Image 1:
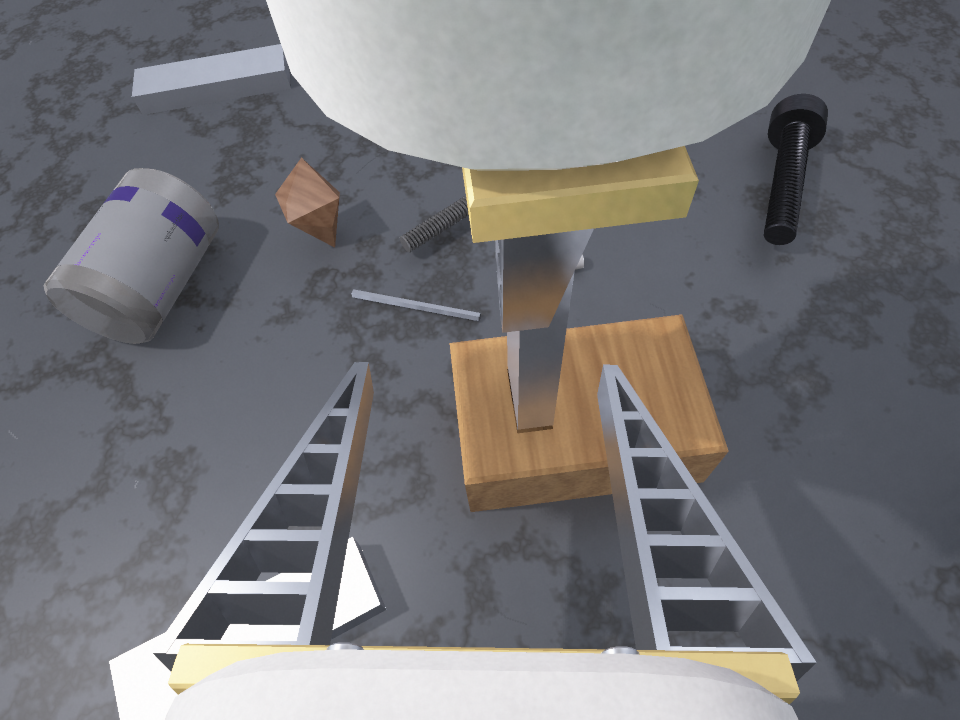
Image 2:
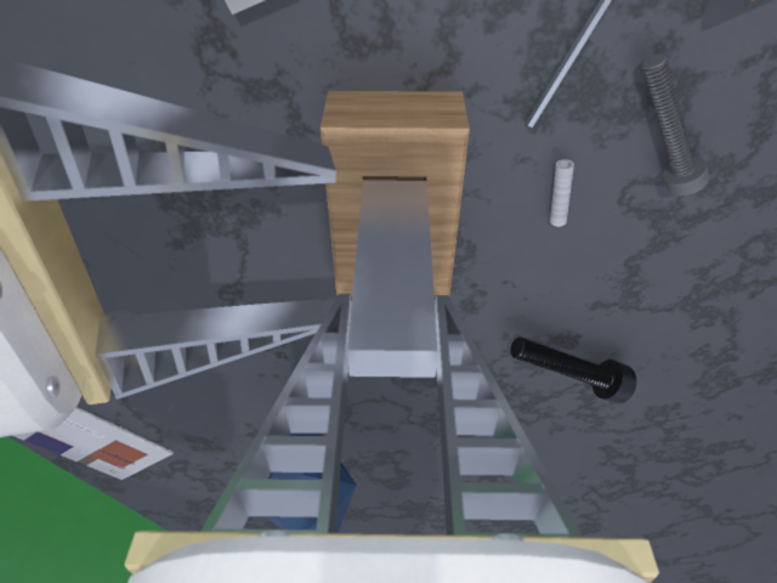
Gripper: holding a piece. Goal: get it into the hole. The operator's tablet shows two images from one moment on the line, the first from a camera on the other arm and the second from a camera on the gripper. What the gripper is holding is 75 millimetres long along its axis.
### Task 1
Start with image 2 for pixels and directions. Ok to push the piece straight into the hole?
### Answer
Yes. It's lined up and straight, so guide it straight in.
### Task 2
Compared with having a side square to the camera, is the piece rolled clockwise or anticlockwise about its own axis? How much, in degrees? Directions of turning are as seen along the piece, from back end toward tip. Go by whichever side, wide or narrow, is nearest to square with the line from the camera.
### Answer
0°
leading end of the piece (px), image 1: [529, 394]
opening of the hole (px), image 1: [529, 398]
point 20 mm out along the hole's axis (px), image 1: [531, 366]
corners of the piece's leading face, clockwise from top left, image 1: [507, 365], [540, 361], [553, 425], [517, 429]
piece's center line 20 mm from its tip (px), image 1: [531, 362]
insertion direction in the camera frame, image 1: [0.05, 0.50, 0.87]
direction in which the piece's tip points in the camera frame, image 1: [0.05, 0.50, 0.87]
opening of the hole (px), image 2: [394, 189]
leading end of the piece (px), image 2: [394, 193]
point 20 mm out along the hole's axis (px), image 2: [394, 224]
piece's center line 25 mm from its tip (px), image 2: [394, 238]
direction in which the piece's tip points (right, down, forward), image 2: [0.02, -0.70, 0.71]
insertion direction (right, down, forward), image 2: [0.01, -0.70, 0.71]
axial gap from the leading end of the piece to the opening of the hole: 2.4 mm
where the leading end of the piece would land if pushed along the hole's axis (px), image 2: [394, 189]
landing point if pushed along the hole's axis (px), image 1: [529, 397]
